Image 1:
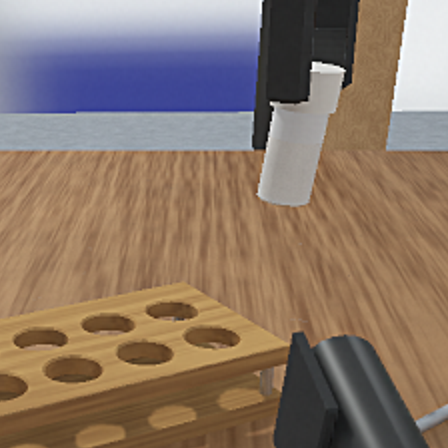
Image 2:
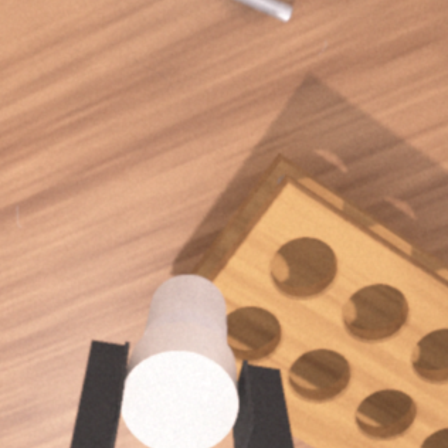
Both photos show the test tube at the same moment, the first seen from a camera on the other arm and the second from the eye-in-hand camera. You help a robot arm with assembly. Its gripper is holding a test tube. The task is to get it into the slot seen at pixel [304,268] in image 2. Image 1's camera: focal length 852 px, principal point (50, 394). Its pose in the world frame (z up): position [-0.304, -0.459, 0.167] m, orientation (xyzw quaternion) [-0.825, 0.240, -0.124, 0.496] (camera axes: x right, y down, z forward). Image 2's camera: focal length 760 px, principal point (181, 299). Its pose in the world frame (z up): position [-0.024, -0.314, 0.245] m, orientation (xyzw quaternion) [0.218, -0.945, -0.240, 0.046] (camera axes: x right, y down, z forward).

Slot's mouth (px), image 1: (212, 336)
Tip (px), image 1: (282, 200)
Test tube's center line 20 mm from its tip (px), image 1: (293, 147)
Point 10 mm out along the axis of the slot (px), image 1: (214, 312)
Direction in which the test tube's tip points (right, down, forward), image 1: [-0.07, 0.86, 0.50]
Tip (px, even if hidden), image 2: (188, 308)
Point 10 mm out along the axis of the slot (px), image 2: (308, 283)
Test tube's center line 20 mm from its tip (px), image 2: (185, 342)
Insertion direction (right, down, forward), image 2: [0.02, -0.47, 0.88]
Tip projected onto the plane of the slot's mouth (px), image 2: (189, 238)
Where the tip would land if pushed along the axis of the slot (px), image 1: (271, 308)
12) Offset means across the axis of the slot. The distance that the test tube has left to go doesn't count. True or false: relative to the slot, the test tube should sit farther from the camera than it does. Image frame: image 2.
True
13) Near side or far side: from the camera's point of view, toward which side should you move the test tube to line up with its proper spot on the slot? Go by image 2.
Far side
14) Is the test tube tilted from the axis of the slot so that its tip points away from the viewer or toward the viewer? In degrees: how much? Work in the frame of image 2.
Away, 6 degrees
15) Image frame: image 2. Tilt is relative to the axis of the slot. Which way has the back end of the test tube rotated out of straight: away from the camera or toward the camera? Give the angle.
Toward the camera, 6°
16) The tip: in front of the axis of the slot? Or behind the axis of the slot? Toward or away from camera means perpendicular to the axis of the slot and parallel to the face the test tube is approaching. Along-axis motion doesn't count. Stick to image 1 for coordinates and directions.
Behind
